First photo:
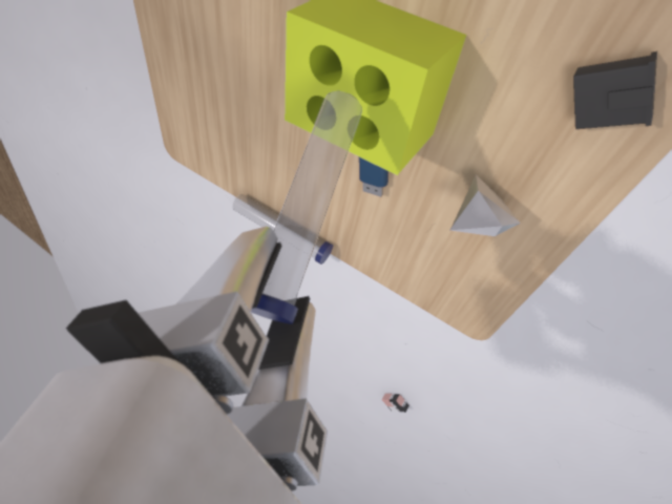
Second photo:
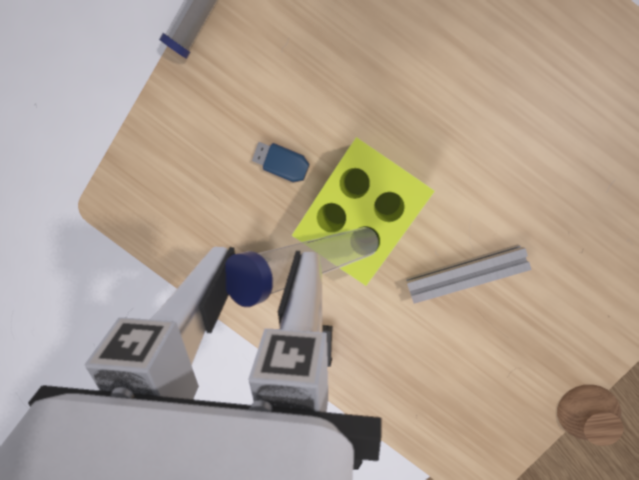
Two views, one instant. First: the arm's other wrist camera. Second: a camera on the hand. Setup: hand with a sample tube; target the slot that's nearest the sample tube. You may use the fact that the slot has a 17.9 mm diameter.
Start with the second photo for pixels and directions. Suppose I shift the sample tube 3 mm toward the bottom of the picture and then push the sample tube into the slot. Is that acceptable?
Not yet. Tilt the sample tube's tail end 27 degrees to the right, pivoting on its tip. Then make that move, and guide it straight in.
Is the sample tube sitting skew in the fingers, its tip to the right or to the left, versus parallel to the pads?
Right
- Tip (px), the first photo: (344, 103)
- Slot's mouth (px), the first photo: (371, 86)
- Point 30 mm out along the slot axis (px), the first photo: (335, 115)
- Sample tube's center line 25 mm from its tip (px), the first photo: (325, 153)
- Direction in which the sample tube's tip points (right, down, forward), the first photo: [0.29, -0.91, 0.31]
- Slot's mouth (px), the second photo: (365, 240)
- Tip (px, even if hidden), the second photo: (365, 241)
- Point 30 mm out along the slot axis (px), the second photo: (363, 250)
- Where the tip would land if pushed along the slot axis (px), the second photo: (366, 236)
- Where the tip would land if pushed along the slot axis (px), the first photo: (366, 86)
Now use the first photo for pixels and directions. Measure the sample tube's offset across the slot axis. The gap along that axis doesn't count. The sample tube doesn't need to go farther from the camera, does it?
No, it doesn't.
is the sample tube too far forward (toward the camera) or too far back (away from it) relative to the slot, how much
too far back, 3 mm
